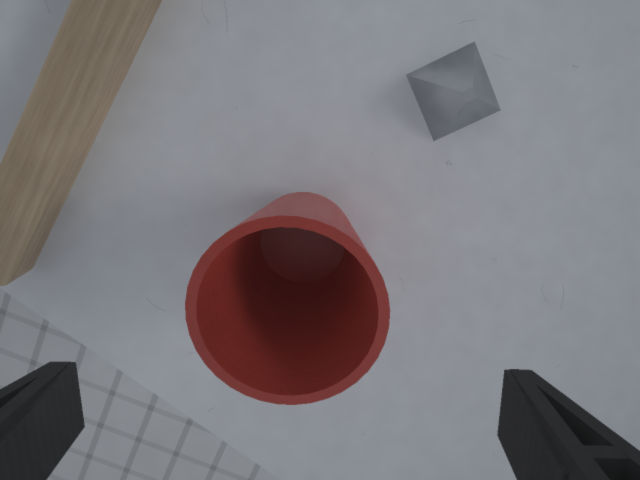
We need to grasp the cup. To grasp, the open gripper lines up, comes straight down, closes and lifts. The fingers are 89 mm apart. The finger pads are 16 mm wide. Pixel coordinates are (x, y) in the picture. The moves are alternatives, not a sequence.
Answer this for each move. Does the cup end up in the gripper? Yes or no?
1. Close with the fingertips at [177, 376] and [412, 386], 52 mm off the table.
No
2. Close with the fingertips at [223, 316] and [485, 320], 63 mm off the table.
No
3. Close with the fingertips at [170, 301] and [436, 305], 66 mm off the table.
Yes
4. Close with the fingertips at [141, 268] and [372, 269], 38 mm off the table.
No
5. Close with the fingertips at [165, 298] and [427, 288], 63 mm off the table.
Yes
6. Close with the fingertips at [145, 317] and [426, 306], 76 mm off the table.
Yes
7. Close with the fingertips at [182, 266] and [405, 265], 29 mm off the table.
Yes
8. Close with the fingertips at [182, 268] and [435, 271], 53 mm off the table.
Yes
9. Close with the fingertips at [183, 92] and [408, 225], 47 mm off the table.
No
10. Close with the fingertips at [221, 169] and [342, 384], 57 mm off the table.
Yes
